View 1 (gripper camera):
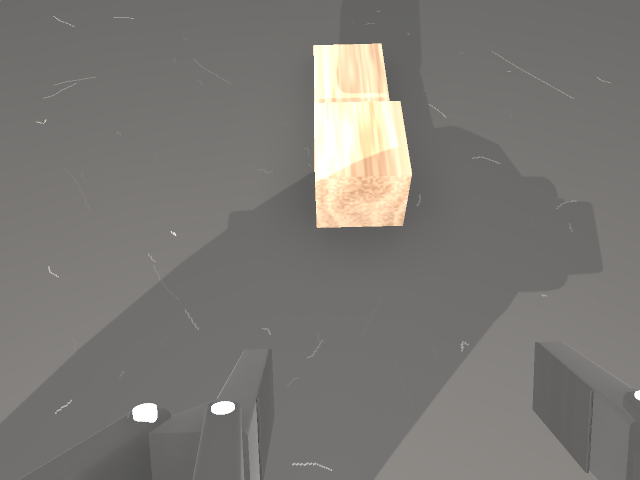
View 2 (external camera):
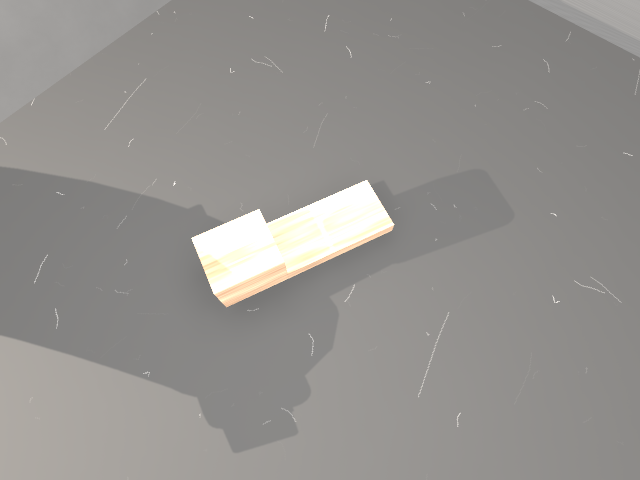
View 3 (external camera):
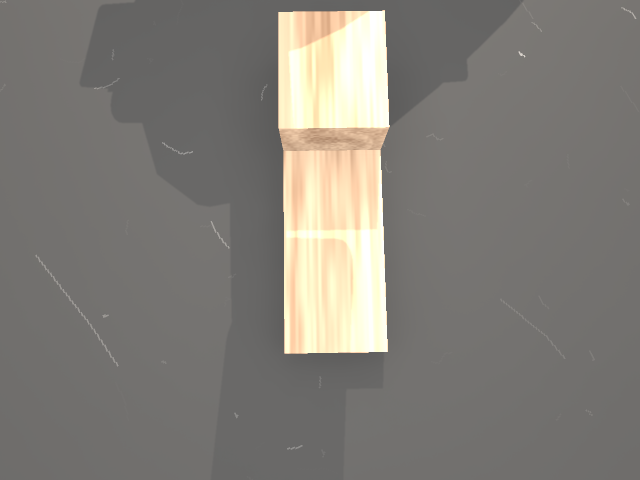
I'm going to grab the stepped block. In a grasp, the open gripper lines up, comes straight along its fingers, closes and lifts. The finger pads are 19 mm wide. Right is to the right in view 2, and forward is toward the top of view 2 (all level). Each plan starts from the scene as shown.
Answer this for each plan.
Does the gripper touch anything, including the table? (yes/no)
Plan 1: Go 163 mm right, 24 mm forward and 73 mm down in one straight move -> yes
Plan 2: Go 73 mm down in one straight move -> no
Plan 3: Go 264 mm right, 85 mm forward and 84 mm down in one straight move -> yes
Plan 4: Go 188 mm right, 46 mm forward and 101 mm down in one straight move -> yes
